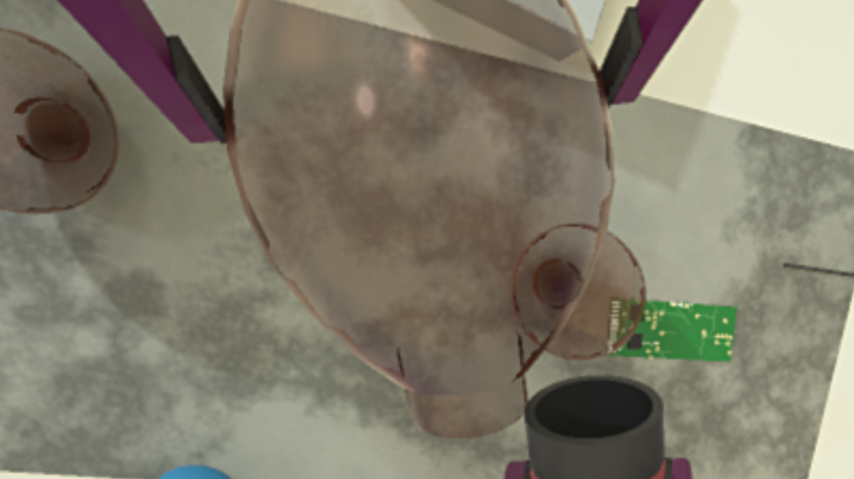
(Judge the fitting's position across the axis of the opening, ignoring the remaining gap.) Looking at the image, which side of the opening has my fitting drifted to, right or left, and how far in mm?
Left, 22.8 mm
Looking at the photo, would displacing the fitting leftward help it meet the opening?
No
